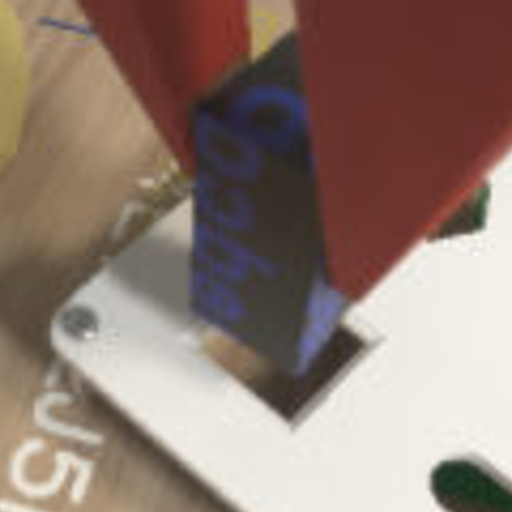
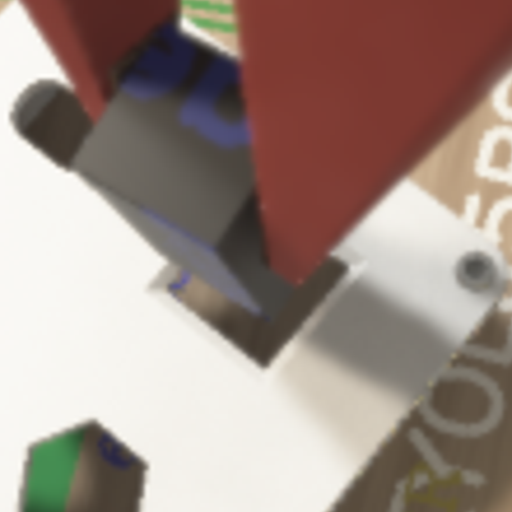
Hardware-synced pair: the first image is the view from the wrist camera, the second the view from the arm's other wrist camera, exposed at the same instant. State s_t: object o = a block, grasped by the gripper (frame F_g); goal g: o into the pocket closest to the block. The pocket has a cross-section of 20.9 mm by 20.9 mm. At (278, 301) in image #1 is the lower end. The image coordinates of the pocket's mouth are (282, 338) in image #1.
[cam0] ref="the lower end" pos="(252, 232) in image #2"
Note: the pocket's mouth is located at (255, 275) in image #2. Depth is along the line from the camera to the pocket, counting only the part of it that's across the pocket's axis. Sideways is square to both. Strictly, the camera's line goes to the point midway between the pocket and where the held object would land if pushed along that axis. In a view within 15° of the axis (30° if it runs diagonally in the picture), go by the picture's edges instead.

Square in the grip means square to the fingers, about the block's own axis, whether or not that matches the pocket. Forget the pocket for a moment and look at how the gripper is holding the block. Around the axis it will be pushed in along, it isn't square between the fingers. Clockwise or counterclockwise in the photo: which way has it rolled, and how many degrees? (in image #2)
counterclockwise, 7 degrees

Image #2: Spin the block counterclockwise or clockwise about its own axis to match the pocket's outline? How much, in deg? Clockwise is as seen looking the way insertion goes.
Clockwise, 7 deg

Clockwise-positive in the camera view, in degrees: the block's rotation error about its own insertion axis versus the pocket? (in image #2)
-7°

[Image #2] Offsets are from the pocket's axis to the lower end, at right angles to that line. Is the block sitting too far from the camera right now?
Yes

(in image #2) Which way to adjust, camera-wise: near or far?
Near.

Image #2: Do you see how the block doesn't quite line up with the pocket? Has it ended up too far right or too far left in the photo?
It's ended up too far right.
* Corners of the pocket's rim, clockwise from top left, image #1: (193, 340), (277, 263), (371, 336), (289, 419)
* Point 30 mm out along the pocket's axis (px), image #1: (300, 233)
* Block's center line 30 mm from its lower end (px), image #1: (299, 172)
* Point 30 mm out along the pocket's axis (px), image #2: (220, 217)
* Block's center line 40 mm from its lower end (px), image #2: (194, 140)
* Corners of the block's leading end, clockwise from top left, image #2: (233, 144), (346, 209), (272, 324), (160, 256)
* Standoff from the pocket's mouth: 15 mm
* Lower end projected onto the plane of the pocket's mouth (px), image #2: (267, 260)
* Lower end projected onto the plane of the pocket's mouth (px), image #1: (271, 349)
